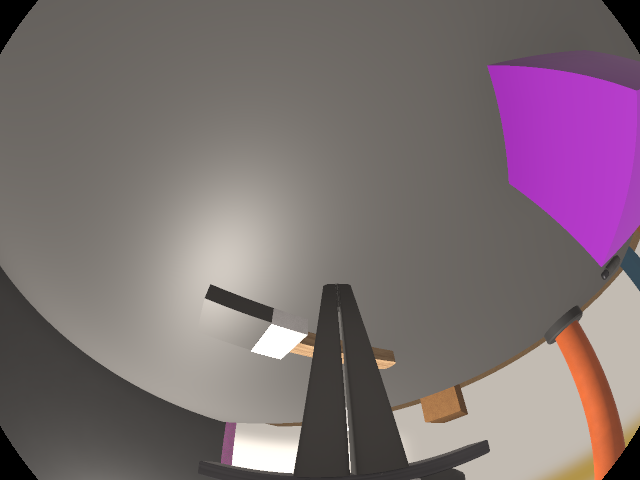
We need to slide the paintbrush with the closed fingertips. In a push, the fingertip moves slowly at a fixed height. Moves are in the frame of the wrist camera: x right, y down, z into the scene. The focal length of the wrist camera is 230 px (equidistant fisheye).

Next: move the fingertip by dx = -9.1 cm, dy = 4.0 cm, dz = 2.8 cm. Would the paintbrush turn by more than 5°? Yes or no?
Yes
